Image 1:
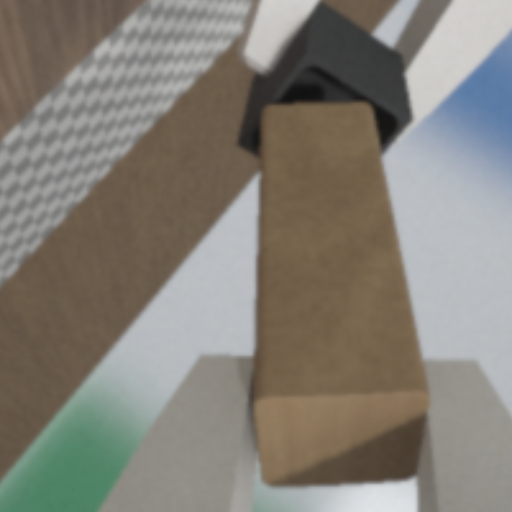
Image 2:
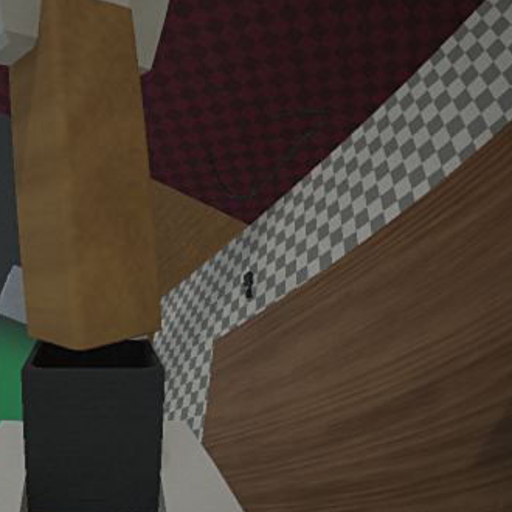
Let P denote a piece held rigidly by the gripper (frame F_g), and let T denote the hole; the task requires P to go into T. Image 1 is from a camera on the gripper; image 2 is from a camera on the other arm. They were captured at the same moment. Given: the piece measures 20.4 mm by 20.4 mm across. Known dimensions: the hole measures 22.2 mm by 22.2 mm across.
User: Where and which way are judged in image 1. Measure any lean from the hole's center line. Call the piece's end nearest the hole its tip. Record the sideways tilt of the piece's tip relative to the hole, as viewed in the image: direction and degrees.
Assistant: Left, 4.2°

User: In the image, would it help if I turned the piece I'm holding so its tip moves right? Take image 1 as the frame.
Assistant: Yes

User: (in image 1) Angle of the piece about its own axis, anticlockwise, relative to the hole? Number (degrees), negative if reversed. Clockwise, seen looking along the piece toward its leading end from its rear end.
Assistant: +34.9

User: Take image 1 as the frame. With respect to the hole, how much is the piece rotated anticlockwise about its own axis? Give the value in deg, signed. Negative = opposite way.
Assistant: +34.9

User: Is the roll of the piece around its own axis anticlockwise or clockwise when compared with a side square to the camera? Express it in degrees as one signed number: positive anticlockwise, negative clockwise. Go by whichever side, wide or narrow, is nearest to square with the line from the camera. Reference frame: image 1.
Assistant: -3.6

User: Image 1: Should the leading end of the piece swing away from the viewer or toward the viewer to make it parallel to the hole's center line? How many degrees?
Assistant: Away, 2.2°

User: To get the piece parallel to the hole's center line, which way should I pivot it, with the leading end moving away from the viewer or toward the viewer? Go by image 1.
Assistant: Away

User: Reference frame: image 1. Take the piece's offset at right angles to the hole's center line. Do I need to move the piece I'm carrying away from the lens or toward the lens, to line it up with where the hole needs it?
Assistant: I need to move it toward the lens.
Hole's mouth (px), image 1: (323, 132)
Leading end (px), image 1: (317, 149)
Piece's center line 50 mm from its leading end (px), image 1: (333, 349)
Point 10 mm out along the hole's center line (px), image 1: (322, 160)
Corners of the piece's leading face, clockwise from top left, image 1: (261, 103), (372, 101), (368, 190), (265, 193)
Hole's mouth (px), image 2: (93, 353)
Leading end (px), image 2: (93, 333)
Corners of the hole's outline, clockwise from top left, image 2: (42, 340), (143, 340), (157, 367), (29, 367)
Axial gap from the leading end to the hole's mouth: 4 mm
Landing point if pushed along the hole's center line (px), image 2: (93, 350)
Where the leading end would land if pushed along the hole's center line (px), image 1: (317, 139)
